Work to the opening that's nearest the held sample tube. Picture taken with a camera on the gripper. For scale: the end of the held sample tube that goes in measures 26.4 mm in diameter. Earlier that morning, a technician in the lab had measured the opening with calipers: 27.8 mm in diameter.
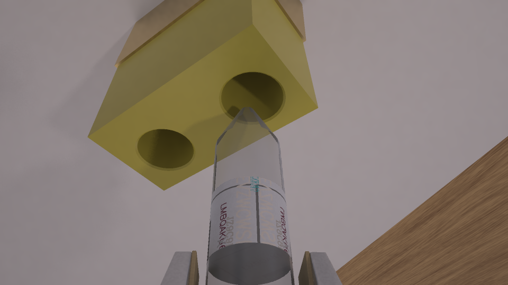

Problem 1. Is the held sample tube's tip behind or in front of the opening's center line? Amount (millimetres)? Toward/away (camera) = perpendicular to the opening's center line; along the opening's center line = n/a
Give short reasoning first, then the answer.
Leading end at [247, 112], opening at [252, 99]
Gap along the axis ≈ 1.7 mm
Pushed straight in, it lands at [247, 110]
Its miss has a component of 10.4 px away from the viewer
Scale that way ≈ 1.75 px/mm
Offset = 10.4 / 1.75 = 5.9 mm
Answer: behind, 5.9 mm
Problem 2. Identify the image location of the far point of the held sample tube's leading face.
[247, 118]
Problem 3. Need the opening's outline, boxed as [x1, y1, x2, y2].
[221, 73, 283, 123]
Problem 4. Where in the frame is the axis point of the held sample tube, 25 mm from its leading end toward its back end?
[247, 151]
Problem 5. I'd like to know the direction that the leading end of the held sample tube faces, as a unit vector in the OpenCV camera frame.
[-0.02, -0.69, 0.73]
